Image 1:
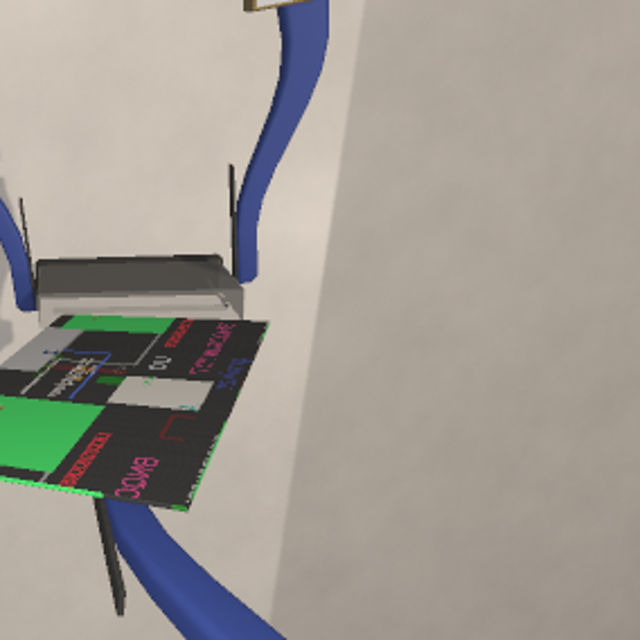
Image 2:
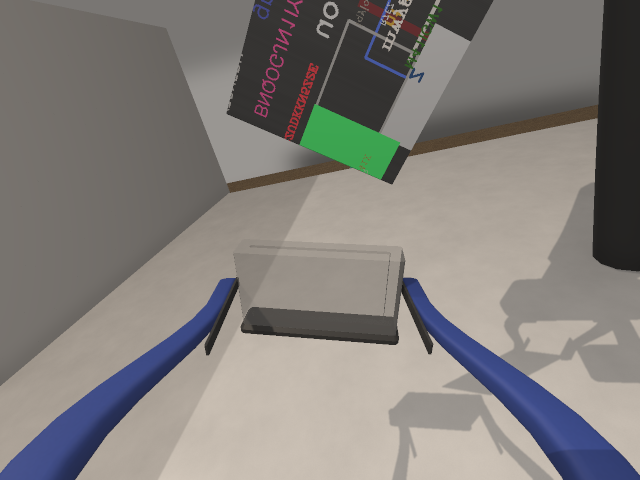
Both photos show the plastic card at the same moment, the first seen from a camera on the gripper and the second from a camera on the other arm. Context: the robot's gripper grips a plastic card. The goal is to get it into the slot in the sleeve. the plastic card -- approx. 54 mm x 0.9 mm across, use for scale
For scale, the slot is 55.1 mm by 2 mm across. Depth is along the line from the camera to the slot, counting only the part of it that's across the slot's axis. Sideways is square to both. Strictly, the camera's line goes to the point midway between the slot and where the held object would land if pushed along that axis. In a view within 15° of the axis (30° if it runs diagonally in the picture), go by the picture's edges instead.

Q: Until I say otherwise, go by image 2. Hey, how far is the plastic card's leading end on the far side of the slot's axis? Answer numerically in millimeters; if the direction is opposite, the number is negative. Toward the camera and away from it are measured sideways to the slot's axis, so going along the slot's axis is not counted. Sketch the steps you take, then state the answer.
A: Image 2: tip at (312, 150), slot at (318, 249)
Image 1: tip at (159, 318), slot at (139, 309)
Let g be the gap along the axis, d the offset away from image 2's camera, and s the offset to the right in image 2
s ≈ -1.5 mm
In image 2 it looks 30.0 mm out along the axis: 0.88 g + 0.48 d = 30.0
In image 1 it looks 4.1 mm out along the axis: 0.34 g + 0.92 d - 0.21 s = 4.1
Solving: g = 39.9 mm, d = -10.6 mm
Answer: -10.6

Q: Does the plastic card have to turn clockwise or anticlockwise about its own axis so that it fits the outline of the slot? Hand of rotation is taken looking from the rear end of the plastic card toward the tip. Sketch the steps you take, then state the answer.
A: Across its tip, its midline runs from (231, 115) to (387, 182)
Matched to the slot, that would run from (233, 115) to (388, 184)
So it's rolled about 4° anticlockwise
Answer: Clockwise

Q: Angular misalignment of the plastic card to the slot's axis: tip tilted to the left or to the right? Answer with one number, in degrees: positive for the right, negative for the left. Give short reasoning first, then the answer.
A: Tip at (312, 150)
30 mm back along its center line: (355, 43)
If it were straight, that would be at (310, 33)
The difference has a component of 44.6 px to the right
At about 3.83 px/mm, that's 44.6 / 3.83 = 11.6 mm
Its rear end leans asin(11.6 / 30) = 23° that way, so its tip points to the left
Answer: -23

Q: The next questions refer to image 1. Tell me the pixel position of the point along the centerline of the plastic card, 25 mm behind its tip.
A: (130, 352)

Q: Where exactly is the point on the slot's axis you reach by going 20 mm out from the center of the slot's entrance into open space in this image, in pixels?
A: (147, 330)

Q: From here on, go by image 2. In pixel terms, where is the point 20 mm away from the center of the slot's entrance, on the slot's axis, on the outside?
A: (318, 201)

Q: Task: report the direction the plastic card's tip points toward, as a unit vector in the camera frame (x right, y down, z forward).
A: [-0.38, 0.81, 0.44]

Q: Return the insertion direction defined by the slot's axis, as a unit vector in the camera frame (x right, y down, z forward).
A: [0.01, 0.90, 0.44]

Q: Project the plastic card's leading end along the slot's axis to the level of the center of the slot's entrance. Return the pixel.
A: (314, 263)

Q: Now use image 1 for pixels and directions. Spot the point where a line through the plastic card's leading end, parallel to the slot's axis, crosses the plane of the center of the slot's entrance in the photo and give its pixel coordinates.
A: (140, 277)

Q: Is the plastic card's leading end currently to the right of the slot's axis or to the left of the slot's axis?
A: Right
